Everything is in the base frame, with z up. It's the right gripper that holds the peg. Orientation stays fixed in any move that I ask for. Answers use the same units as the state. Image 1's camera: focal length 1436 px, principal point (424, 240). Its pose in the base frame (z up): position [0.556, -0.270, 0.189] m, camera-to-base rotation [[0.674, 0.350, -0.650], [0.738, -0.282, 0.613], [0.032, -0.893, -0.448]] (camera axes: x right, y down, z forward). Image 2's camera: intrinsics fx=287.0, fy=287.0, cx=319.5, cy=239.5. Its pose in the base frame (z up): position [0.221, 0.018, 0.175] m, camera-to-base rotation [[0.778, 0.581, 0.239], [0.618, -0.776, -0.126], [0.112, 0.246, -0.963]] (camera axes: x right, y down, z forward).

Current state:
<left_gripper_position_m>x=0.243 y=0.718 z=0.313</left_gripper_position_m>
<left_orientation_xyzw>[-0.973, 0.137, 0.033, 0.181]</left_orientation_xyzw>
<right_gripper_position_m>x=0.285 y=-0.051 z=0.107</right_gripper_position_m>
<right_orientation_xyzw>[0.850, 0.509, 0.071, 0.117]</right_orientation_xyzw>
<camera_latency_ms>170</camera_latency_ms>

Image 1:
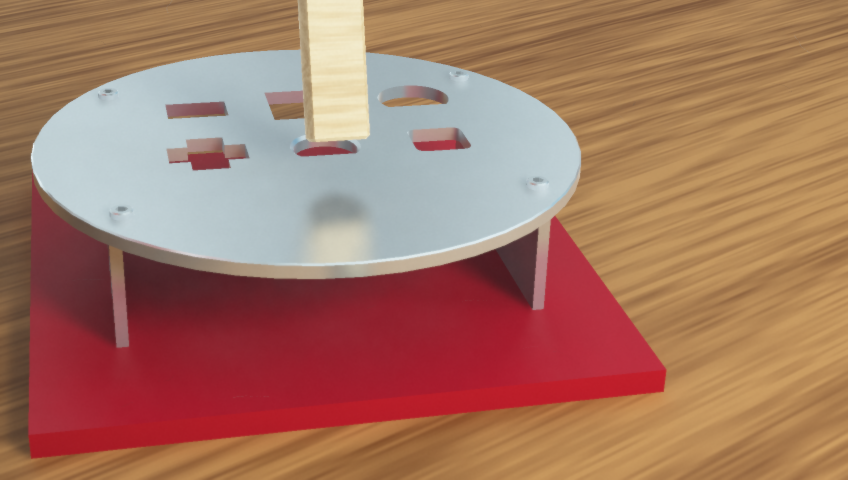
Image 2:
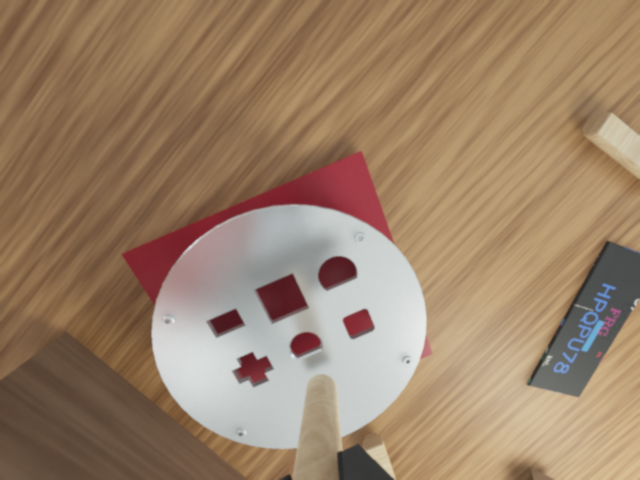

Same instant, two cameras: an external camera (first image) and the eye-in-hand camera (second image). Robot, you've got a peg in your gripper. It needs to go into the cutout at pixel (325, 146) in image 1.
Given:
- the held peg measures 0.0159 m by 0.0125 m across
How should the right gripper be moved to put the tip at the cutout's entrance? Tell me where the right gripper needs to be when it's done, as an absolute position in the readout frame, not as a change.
x=0.268 y=-0.041 z=0.097
